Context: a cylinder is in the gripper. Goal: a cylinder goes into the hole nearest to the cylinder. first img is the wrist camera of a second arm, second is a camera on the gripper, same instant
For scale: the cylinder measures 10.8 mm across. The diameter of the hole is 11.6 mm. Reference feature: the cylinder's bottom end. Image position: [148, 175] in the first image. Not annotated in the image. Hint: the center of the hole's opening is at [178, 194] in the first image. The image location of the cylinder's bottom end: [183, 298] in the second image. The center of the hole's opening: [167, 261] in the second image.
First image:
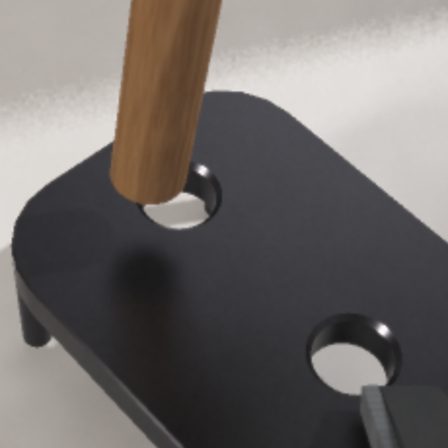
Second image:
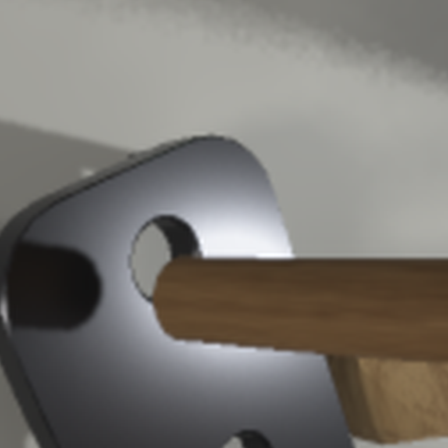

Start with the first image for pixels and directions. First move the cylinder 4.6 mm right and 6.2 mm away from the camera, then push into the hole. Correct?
No. Swing the cylinder's tail end 5° left and 3° towards the camera, pivoting on its tip. Then make that move, and guide it straight in.

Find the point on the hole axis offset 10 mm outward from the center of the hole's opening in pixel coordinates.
[181, 152]

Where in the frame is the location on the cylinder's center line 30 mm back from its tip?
[174, 14]

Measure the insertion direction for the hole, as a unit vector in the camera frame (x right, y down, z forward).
[-0.01, 0.59, 0.81]

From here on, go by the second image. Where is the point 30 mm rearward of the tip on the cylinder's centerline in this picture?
[373, 308]

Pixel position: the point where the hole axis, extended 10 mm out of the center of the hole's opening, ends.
[209, 263]

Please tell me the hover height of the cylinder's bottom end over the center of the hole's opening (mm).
12.3 mm

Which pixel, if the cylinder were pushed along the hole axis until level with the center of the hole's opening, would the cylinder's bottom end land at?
[131, 293]

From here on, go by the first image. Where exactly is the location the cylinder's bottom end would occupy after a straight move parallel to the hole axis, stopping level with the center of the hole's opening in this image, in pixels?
[146, 226]
